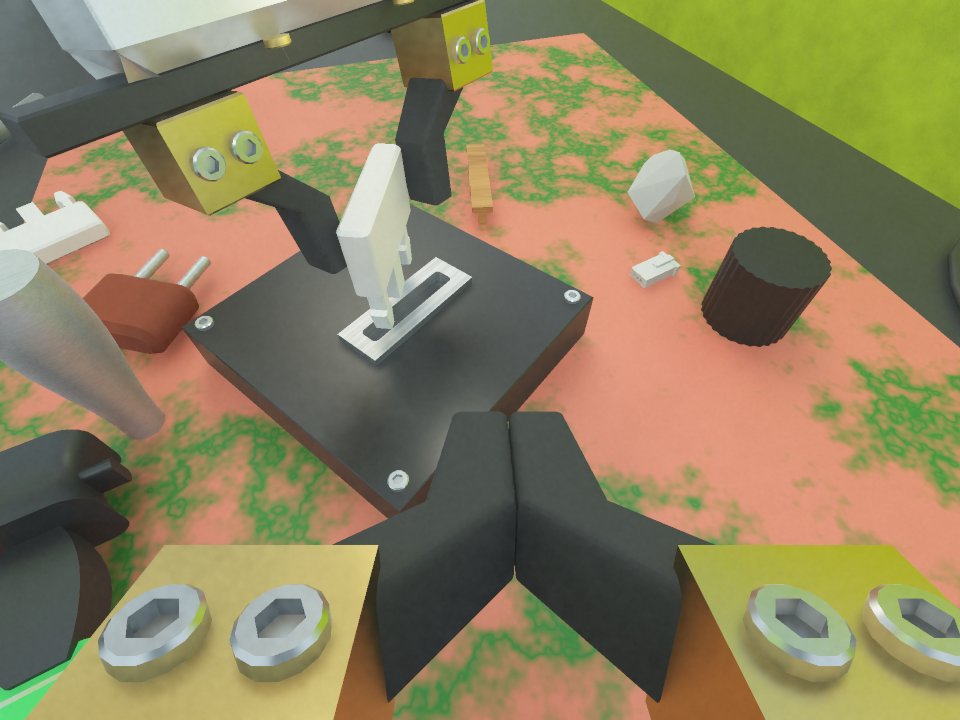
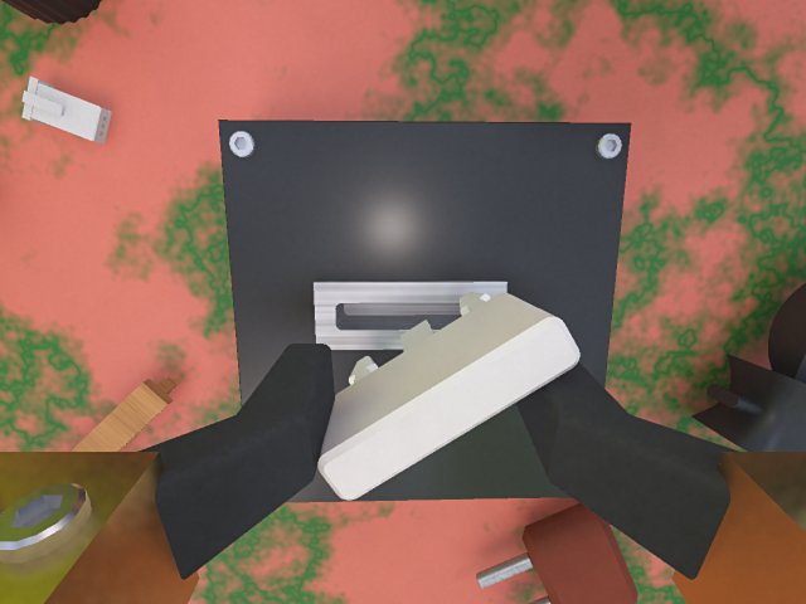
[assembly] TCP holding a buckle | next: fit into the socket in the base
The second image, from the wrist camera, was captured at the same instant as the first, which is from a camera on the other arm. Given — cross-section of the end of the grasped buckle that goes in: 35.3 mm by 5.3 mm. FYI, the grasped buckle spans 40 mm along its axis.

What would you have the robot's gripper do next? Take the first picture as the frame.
Twist the buckle 32° clockwise, as seen from its rear end. Shift the buckle 4 mm right and 2 mm to the near side. Then push it straight in.
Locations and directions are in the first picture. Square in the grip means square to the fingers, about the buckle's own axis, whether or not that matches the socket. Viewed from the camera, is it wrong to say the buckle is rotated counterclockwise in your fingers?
No
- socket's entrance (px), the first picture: [408, 304]
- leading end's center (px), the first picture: [394, 290]
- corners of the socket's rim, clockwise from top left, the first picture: [360, 332], [437, 270], [451, 278], [375, 342]
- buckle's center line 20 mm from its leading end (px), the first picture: [383, 242]
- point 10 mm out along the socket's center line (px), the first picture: [404, 282]
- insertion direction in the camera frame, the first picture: [0.00, 0.61, 0.79]
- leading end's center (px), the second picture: [418, 336]
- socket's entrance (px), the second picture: [410, 316]
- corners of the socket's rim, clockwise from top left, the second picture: [335, 303], [486, 302], [485, 329], [335, 330]
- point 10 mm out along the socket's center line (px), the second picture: [413, 326]
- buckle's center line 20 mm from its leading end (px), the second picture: [430, 365]
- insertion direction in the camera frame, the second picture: [-0.03, -0.19, 0.98]
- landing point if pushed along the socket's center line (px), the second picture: [417, 330]
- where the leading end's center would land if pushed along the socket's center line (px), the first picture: [396, 302]
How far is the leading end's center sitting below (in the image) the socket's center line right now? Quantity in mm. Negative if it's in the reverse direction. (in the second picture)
4
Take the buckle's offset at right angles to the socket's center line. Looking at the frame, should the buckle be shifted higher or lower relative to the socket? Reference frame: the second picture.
Higher
